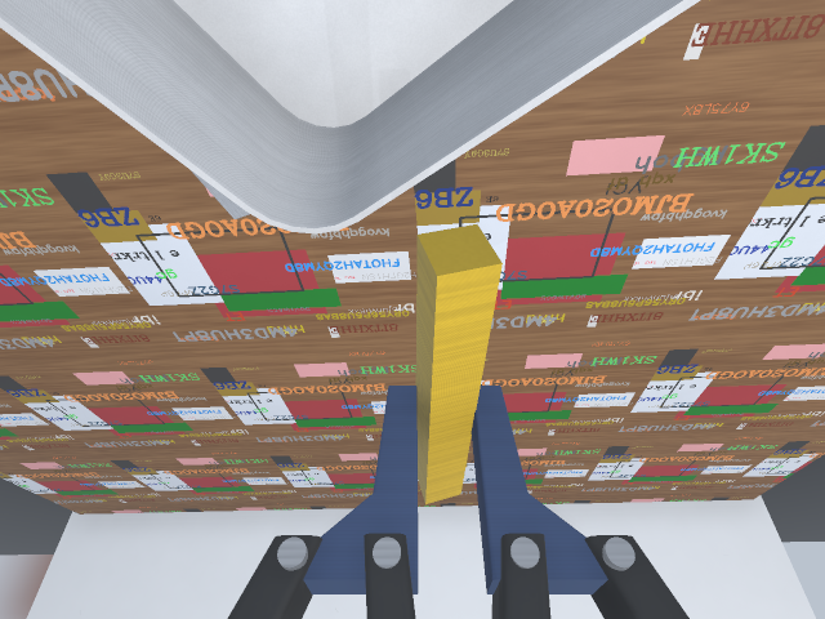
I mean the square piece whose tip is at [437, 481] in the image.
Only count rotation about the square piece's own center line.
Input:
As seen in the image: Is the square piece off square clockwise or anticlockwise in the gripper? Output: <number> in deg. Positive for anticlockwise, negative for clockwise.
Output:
16
